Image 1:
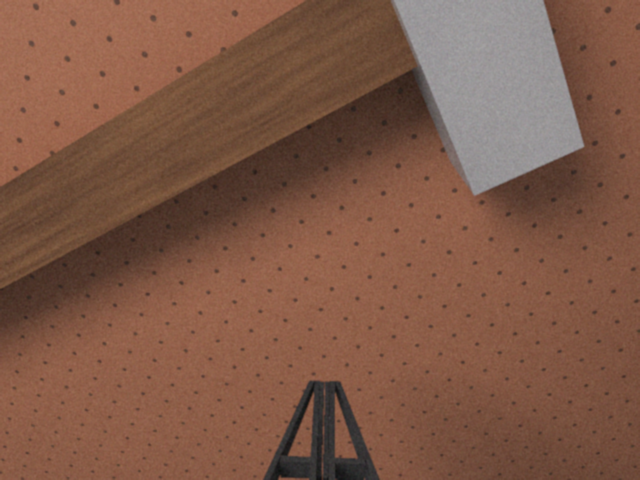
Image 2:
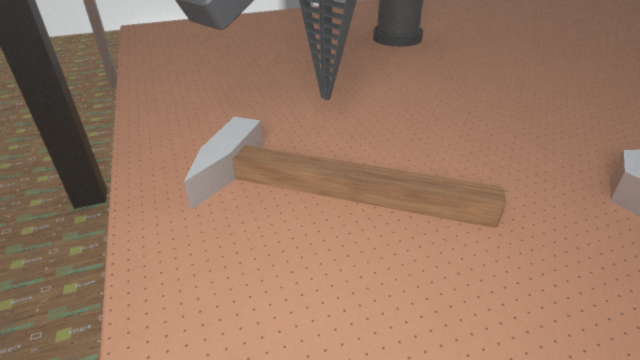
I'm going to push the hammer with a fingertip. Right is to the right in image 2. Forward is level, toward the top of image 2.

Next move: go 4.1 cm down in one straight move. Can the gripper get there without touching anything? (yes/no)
yes
